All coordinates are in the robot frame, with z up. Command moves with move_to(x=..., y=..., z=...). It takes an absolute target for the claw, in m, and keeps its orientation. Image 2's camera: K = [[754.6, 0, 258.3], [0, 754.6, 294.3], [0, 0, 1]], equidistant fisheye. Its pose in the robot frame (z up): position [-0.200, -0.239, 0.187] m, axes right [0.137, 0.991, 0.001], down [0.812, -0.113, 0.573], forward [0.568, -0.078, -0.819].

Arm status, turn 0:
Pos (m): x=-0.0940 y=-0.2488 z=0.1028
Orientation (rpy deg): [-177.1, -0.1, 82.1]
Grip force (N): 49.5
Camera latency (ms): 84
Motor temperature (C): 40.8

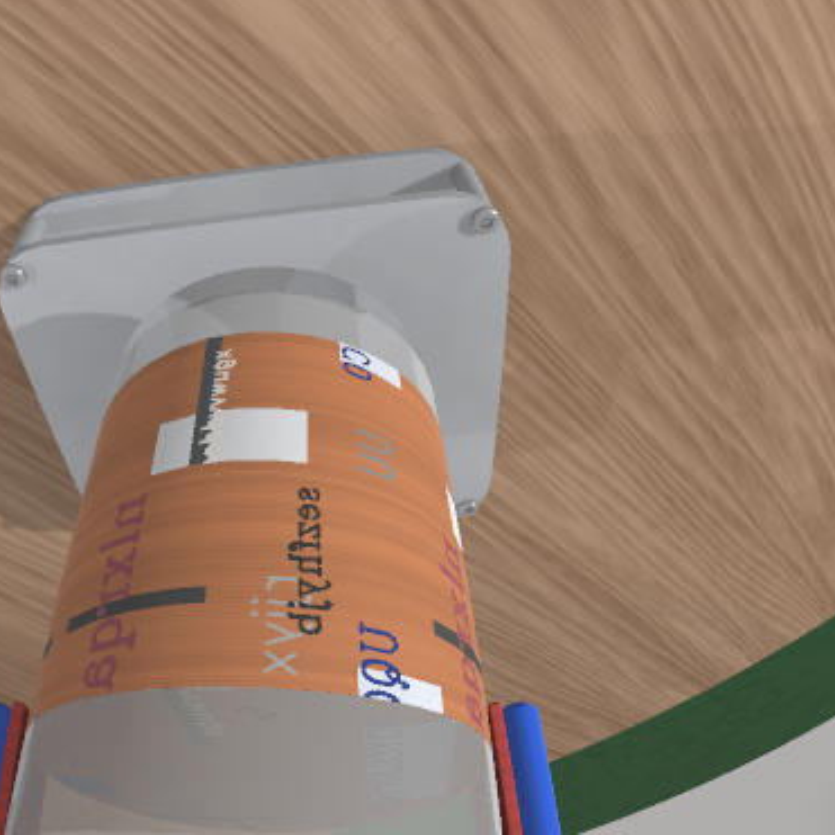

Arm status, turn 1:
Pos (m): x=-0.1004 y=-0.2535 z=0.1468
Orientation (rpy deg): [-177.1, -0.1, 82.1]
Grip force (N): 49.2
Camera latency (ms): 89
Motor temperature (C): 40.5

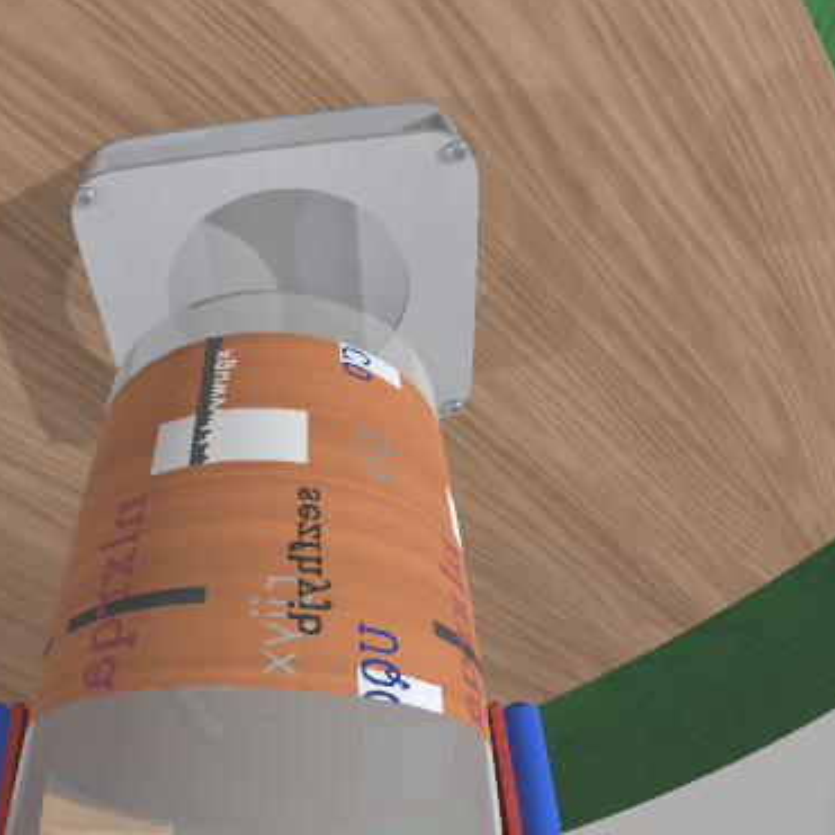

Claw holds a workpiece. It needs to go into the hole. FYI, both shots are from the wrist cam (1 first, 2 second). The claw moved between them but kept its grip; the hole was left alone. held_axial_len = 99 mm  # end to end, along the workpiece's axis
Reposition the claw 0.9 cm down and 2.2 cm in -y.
move_to(x=-0.1004, y=-0.2755, z=0.1378)
